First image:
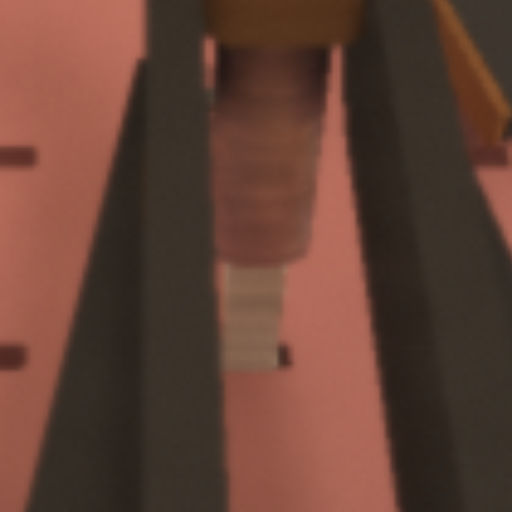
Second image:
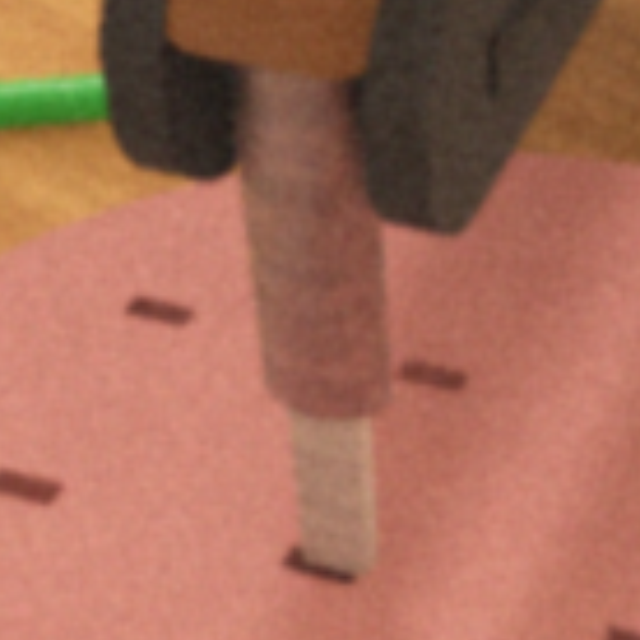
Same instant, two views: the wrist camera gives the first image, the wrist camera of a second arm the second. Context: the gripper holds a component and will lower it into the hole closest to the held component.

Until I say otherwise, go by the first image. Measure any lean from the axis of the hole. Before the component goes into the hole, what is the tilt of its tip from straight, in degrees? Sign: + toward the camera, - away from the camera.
+3.9°

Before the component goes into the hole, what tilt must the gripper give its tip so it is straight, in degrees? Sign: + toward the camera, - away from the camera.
-3.9°

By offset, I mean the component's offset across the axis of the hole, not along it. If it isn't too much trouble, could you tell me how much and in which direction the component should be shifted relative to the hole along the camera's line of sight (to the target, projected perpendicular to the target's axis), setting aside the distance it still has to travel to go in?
0.8 mm away from the camera

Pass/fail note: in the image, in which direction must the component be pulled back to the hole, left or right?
Right

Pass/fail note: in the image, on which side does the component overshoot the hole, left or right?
Left

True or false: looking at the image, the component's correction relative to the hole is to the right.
True
